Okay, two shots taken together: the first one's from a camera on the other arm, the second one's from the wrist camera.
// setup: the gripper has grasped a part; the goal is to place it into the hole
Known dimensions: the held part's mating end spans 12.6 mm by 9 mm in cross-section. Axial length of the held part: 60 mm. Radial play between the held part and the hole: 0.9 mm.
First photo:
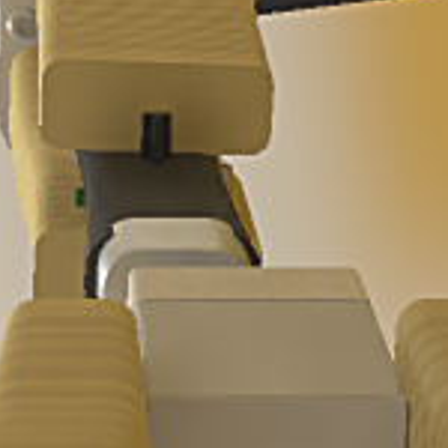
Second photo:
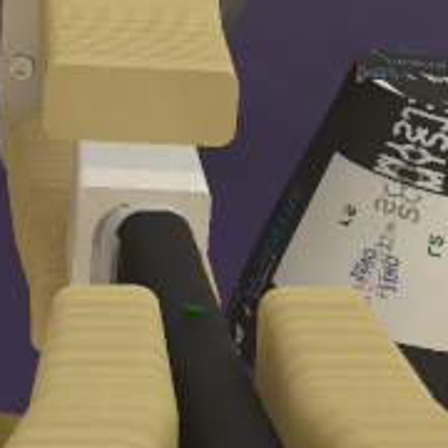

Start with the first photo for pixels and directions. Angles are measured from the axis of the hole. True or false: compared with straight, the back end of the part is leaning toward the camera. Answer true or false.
false

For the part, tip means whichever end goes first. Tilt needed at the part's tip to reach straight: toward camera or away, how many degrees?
Away, 4°

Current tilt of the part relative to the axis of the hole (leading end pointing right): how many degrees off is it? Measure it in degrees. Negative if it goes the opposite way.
1

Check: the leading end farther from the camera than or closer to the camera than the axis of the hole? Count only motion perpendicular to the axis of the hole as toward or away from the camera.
Closer

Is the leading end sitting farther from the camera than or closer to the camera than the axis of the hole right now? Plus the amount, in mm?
1.4 mm closer

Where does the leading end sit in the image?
(177, 300)

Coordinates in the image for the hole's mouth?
(242, 353)

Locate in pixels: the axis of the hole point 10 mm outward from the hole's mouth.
(231, 304)

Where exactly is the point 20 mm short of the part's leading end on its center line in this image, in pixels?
(163, 231)

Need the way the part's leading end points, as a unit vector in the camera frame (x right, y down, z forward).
[0.00, 0.20, -0.98]

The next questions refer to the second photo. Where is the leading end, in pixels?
(143, 259)

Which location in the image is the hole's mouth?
(140, 266)

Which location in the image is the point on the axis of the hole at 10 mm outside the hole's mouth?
(146, 301)

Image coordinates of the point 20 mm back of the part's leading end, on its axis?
(171, 337)

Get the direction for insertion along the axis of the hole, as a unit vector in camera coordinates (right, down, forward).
[0.00, -0.28, 0.96]

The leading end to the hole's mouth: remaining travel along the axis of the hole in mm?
9.6 mm

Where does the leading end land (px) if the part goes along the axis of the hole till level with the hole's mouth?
(138, 228)

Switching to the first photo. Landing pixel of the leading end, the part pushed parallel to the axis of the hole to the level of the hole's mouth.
(185, 346)
